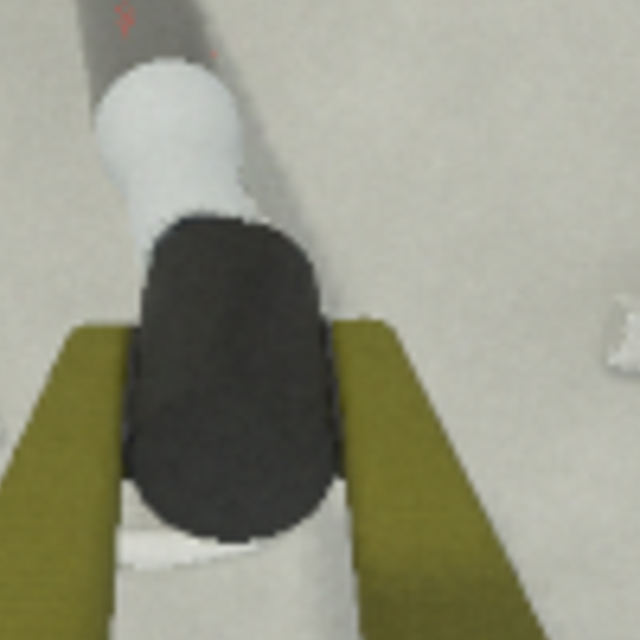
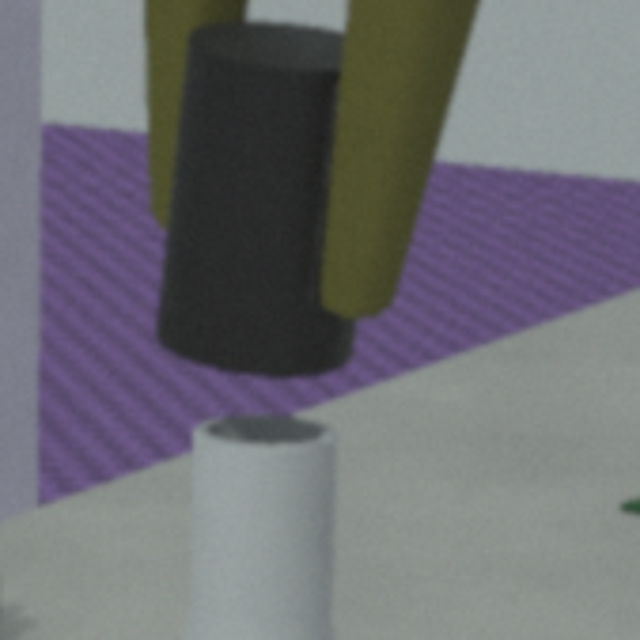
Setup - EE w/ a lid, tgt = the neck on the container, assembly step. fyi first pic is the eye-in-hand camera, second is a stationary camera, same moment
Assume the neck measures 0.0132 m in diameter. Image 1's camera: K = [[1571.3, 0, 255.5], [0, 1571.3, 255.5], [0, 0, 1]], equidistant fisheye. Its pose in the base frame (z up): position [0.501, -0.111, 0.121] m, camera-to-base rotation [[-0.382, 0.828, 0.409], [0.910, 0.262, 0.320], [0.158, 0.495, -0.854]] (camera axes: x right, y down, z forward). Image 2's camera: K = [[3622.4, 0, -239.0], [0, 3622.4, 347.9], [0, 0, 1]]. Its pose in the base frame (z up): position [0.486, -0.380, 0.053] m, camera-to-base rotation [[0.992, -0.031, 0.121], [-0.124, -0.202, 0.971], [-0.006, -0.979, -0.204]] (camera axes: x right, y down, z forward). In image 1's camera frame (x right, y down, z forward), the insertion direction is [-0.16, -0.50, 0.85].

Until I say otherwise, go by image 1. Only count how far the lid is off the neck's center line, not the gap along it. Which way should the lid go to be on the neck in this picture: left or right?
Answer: left
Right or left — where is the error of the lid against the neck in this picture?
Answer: Right
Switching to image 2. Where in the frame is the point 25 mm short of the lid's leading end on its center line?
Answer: (284, 83)
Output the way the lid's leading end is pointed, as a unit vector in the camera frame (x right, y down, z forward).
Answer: [-0.07, 0.95, 0.31]
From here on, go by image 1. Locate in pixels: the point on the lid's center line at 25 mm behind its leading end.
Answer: (232, 441)
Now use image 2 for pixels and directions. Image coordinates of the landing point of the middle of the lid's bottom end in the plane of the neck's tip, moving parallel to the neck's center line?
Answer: (251, 425)
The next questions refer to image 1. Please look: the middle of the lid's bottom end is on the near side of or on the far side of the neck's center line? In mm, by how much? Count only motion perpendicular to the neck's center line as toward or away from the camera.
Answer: Far side, 0.5 mm
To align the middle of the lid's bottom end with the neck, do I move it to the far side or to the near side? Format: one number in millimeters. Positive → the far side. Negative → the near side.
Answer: -0.5
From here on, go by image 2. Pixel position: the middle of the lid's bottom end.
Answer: (253, 346)
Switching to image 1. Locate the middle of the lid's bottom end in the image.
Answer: (230, 293)
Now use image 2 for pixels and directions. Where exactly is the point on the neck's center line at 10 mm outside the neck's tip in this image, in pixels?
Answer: (268, 324)
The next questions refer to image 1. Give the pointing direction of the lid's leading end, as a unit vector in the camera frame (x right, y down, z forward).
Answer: [-0.02, -0.51, 0.86]
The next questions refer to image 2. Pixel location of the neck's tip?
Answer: (265, 430)
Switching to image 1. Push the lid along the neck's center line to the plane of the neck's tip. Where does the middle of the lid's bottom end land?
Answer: (220, 257)
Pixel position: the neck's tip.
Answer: (200, 258)
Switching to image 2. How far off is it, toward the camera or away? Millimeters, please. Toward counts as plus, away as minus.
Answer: -1.8 mm
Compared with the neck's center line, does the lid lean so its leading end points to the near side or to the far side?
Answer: Far side
